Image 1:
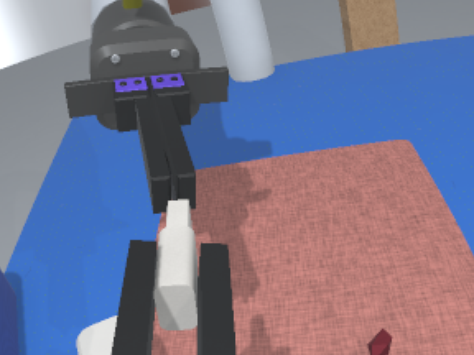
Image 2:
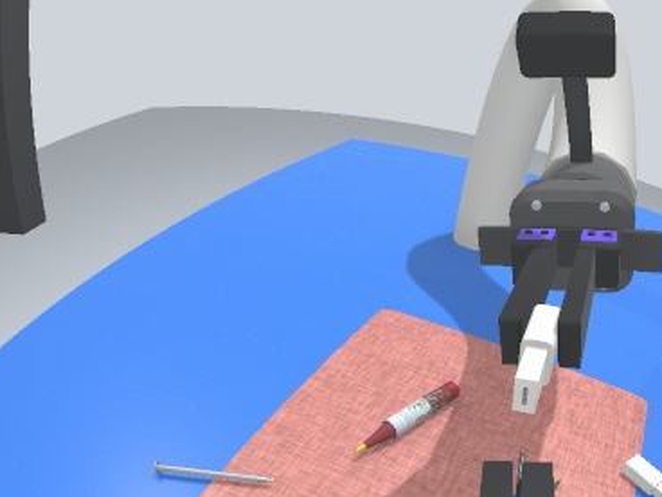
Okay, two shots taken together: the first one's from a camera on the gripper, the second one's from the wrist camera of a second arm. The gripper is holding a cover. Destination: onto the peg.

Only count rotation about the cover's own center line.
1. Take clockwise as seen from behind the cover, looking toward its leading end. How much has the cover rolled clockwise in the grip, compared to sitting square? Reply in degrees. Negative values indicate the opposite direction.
-8

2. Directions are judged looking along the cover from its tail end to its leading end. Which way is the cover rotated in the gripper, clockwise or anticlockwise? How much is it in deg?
8° anticlockwise
